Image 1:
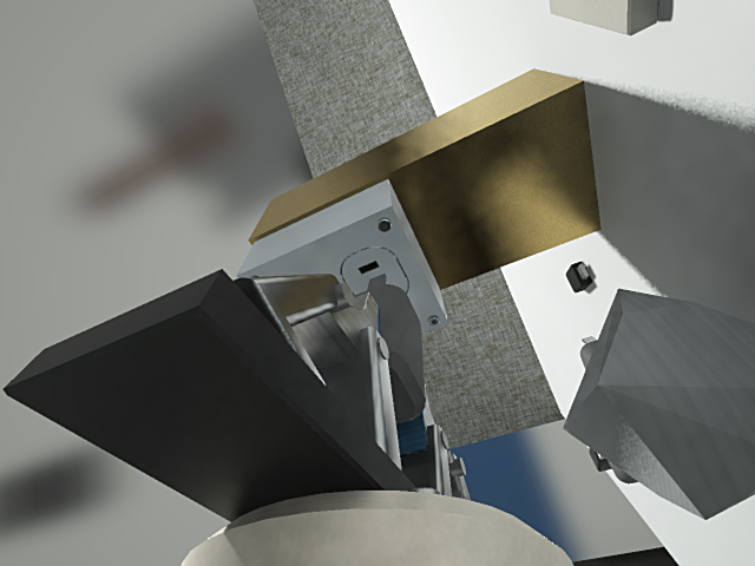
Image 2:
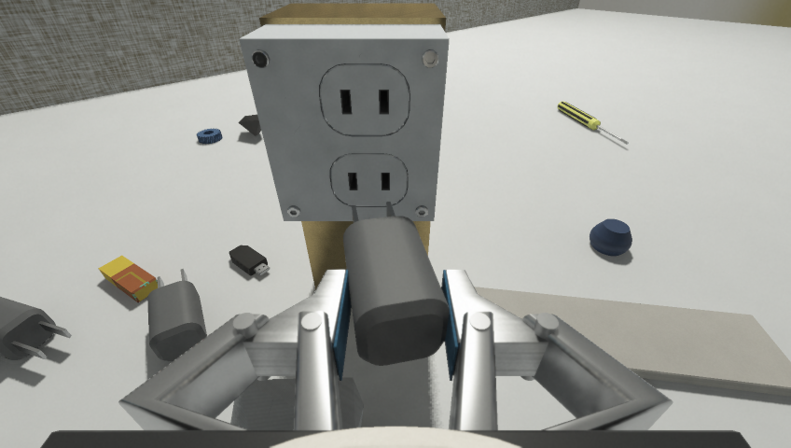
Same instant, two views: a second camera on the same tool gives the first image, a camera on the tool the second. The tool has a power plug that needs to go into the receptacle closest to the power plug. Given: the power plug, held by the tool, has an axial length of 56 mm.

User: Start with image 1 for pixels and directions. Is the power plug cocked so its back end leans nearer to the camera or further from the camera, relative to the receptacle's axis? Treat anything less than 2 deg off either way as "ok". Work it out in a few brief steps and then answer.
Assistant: If it were straight, the power plug would be seen about 37° from end-on
It's seen about 27° from end-on
Its back end leans 37 - 27 = 10° nearer to the camera, so its tip points further from the camera
So: nearer
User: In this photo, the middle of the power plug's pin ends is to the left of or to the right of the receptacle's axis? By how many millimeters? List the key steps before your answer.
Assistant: Tip at [385, 291], receptacle at [375, 279]
Gap along the axis ≈ 12.7 mm
Pushed straight in, it lands at [384, 272]
Its miss has a component of 9.0 px to the right
Scale that way ≈ 2.44 px/mm
Offset = 9.0 / 2.44 = 3.7 mm
So: right, 3.7 mm
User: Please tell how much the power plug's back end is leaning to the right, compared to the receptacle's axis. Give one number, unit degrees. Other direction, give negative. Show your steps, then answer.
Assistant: Tip at [385, 291]
20 mm back along its center line: [381, 319]
If it were straight, that would be at [387, 327]
The difference has a component of 5.5 px to the left
At about 3.03 px/mm, that's 5.5 / 3.03 = 1.8 mm
Its back end leans asin(1.8 / 20) = 5° that way, so its tip points to the right
So: -5
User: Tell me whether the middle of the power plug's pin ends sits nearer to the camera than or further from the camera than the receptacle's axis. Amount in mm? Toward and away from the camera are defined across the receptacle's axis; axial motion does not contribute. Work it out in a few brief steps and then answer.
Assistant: Image 1: tip at [385, 291], receptacle at [375, 279]
Image 2: tip at [371, 210], receptacle at [369, 181]
Let g be the gap along the axis, d the offset away from image 1's camera, and s the offset to the right in image 1
s ≈ 3.7 mm
In image 1 it looks 4.8 mm out along the axis: 0.57 g + 0.82 d - 0.02 s = 4.8
In image 2 it looks 2.0 mm across the axis (right is positive): -0.97 d - 0.26 s = 2.0
Solving: g = 12.9 mm, d = -3.1 mm
So: nearer, 3.1 mm
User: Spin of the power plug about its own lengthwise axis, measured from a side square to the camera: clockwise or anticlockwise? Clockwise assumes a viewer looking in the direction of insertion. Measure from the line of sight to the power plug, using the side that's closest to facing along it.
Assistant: anticlockwise
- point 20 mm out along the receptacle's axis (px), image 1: [376, 310]
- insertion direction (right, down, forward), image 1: [-0.02, -0.58, 0.81]
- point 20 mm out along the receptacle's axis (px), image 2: [365, 211]
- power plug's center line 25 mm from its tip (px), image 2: [382, 255]
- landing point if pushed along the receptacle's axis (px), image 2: [373, 191]
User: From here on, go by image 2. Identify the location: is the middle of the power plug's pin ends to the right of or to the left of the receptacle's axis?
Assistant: right
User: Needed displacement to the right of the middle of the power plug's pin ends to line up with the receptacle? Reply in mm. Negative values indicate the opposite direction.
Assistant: -1.9
